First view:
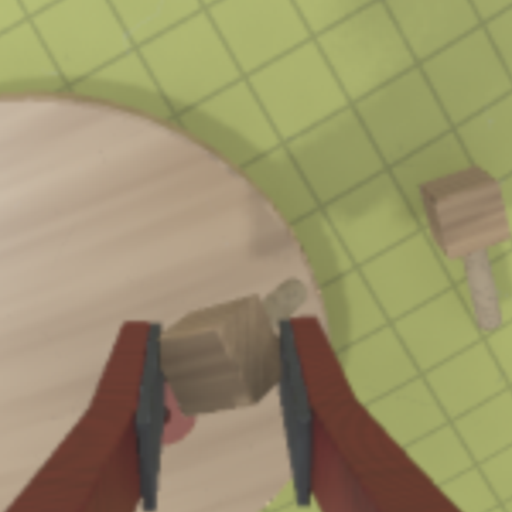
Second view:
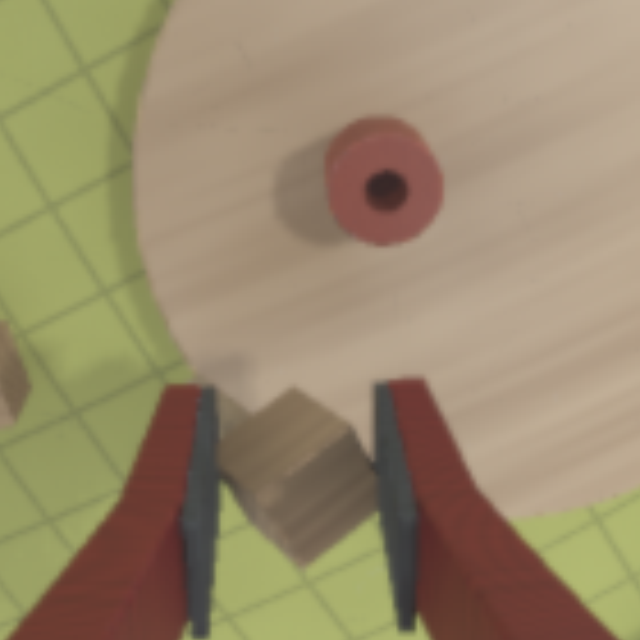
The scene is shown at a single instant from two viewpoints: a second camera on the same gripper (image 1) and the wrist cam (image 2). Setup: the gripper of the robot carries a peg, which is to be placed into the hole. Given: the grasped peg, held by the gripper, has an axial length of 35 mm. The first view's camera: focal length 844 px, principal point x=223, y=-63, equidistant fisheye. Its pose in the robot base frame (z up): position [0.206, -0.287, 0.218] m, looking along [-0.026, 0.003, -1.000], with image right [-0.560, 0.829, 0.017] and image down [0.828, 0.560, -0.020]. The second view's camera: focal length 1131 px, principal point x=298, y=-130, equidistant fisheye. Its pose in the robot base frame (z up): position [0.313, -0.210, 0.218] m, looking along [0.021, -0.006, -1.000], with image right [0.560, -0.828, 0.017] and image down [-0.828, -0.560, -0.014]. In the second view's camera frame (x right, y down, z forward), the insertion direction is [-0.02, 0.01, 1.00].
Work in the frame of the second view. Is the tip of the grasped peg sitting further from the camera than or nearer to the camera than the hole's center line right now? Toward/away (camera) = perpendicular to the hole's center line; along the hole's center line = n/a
further

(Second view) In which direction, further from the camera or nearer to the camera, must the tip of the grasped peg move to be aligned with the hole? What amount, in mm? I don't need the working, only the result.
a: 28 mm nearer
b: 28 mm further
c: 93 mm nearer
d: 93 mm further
a
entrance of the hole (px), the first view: x=155, y=414
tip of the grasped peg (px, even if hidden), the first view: x=295, y=291
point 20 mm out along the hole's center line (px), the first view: x=149, y=470
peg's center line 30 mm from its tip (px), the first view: x=216, y=360
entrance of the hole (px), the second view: x=386, y=191
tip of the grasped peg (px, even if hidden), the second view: x=194, y=393
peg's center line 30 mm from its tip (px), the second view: x=305, y=482
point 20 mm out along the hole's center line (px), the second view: x=401, y=236
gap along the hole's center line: 3 mm
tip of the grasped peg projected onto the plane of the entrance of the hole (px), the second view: x=195, y=384
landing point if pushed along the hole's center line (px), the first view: x=293, y=284
